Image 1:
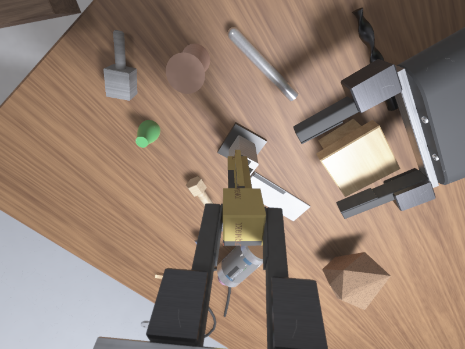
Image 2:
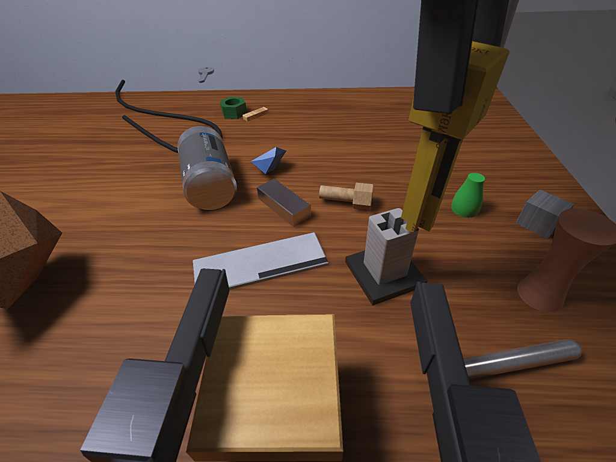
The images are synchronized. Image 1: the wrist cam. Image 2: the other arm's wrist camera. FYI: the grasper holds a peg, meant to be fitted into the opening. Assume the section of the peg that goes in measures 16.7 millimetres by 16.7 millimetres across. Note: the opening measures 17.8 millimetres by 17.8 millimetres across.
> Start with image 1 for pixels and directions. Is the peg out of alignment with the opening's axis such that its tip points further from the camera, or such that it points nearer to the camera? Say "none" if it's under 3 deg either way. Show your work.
If it were straight, the peg would be seen about 30° from end-on
It's seen about 28° from end-on
Its tail end leans 30 - 28 = 2° nearer to the camera, so its tip points further from the camera
Answer: none

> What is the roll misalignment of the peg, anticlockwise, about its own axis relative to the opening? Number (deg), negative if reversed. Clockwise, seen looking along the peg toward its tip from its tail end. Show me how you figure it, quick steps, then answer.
Across its tip, its midline runs from [228, 158] to [245, 158]
Matched to the opening, that would run from [229, 154] to [244, 161]
So it's rolled about 29° anticlockwise
Answer: +29

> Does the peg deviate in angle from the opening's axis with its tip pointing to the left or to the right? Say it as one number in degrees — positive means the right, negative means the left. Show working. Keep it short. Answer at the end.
Tip at [237, 158]
50 mm back along its center line: [240, 192]
If it were straight, that would be at [238, 194]
The difference has a component of 1.9 px to the right
At about 1.44 px/mm, that's 1.9 / 1.44 = 1.3 mm
Its tail end leans asin(1.3 / 50) = 1° that way, so its tip points to the left
Answer: -1

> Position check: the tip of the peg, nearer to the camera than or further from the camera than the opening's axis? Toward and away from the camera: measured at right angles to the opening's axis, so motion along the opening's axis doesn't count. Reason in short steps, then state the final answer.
Image 1: tip at [237, 158], opening at [243, 167]
Image 2: tip at [416, 223], opening at [393, 223]
Let g be the gap along the axis, d the offset away from image 1's camera, and s the offset to the right in image 1
s ≈ -4.8 mm
In image 1 it looks -8.4 mm out along the axis: 0.53 g + 0.85 d + 0.02 s = -8.4
In image 2 it looks 2.0 mm out along the axis: 0.75 g + 0.2 d - 0.63 s = 2.0
Solving: g = 1.5 mm, d = -10.7 mm
Answer: Nearer
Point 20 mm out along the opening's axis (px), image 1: [244, 180]
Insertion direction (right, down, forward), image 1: [0.00, -0.56, 0.83]
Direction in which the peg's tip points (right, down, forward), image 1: [-0.02, -0.52, 0.85]
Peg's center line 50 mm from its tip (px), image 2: [439, 143]
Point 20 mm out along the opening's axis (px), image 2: [399, 194]
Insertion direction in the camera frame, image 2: [0.04, 0.72, 0.69]
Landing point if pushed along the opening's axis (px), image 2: [415, 225]
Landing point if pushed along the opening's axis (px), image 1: [237, 157]

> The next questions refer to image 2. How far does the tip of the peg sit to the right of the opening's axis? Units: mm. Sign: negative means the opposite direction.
+11.8

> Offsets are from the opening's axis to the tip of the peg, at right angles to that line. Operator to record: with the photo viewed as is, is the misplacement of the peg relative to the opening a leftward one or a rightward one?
Rightward

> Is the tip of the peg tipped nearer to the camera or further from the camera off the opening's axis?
Further

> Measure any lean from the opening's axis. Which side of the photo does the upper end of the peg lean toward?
The right.
